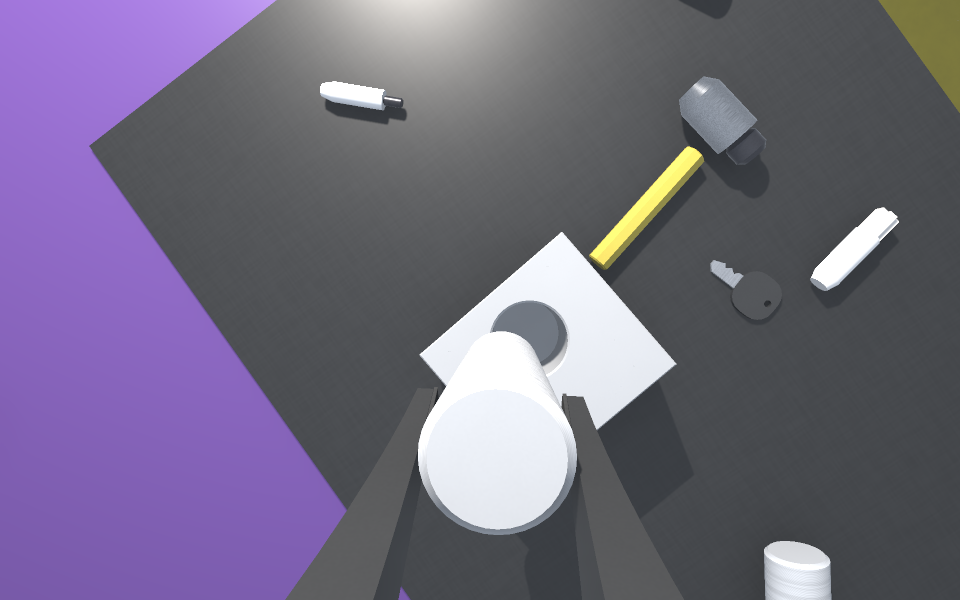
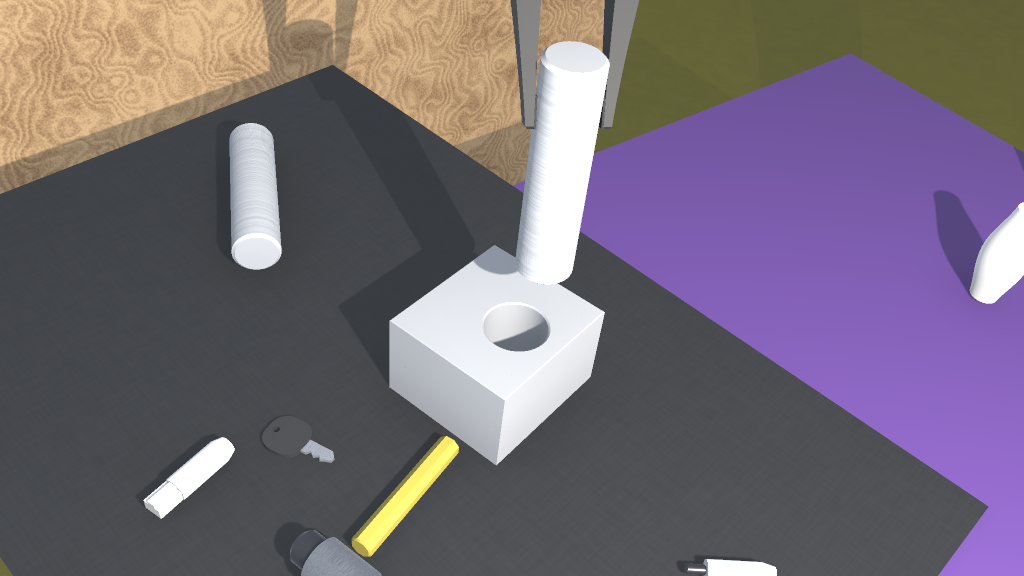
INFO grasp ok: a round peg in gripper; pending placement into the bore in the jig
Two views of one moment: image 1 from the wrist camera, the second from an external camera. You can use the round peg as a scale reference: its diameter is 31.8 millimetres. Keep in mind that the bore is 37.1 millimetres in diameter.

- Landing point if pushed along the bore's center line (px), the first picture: [501, 358]
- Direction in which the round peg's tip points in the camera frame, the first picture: [0.06, -0.03, 1.00]
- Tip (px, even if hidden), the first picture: [501, 368]
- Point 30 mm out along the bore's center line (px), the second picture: [521, 287]
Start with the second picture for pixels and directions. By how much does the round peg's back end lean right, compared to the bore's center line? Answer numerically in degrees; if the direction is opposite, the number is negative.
0.0
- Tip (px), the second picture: [543, 267]
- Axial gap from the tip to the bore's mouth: 36.6 mm
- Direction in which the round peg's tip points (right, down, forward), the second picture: [-0.09, 0.72, 0.68]
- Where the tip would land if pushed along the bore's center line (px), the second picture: [536, 314]
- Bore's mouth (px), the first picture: [529, 340]
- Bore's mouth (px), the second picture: [516, 326]
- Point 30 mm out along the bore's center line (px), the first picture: [532, 346]
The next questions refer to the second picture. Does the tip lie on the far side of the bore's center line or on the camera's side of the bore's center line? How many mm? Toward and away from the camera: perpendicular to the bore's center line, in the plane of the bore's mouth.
11.9 mm to the far side
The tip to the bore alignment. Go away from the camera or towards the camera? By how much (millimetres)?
11.9 mm towards
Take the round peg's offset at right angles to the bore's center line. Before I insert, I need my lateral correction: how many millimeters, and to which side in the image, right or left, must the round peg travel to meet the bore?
10.4 mm, left
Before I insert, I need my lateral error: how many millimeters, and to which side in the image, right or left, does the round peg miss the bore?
10.4 mm, right
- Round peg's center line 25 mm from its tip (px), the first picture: [500, 377]
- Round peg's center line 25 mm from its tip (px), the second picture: [548, 232]
